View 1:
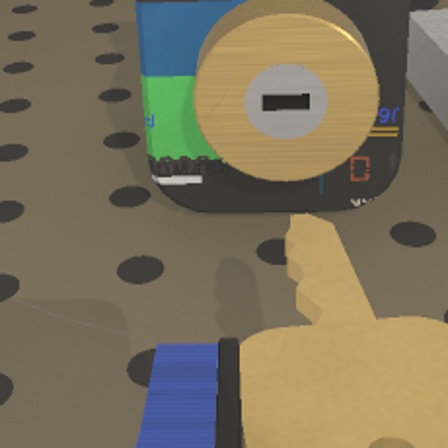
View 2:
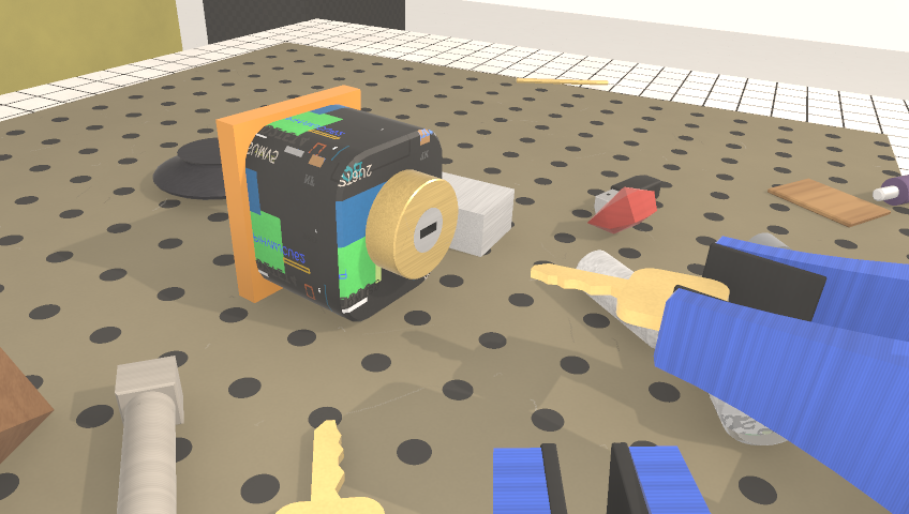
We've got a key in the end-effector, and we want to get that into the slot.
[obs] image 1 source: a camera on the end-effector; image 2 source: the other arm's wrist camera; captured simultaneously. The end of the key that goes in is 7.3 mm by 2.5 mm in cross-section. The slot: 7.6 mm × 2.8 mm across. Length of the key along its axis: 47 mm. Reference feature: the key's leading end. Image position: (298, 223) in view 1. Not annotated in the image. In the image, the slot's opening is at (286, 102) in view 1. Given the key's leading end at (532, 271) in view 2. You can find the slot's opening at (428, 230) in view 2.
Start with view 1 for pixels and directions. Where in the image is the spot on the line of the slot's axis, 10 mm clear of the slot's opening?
(289, 130)

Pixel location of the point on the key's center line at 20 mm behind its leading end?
(333, 314)

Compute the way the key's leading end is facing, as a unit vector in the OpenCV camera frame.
[-0.09, -0.33, 0.94]

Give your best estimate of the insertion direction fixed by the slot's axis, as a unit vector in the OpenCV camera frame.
[0.03, -0.42, 0.91]

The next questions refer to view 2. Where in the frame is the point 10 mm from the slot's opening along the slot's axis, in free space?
(457, 240)

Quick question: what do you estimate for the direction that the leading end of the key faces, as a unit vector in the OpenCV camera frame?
[-0.88, -0.19, 0.44]

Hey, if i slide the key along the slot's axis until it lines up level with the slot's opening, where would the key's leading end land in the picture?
(428, 232)

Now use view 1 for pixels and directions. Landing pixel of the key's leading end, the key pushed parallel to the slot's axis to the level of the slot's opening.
(286, 106)

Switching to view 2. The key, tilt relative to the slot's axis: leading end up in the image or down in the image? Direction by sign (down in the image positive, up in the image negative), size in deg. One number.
8

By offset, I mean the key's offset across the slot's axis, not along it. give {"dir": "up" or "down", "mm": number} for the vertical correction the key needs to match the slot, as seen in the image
{"dir": "up", "mm": 0.6}

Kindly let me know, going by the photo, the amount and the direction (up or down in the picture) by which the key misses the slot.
Down, 0.6 mm

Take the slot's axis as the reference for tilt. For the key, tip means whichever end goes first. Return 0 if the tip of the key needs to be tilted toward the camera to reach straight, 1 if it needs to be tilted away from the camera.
1

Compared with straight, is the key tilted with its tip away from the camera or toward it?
It's tilted with its tip toward the camera.

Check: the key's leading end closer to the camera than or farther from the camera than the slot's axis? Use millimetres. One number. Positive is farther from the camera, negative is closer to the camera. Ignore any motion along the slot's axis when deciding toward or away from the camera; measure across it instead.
0.5
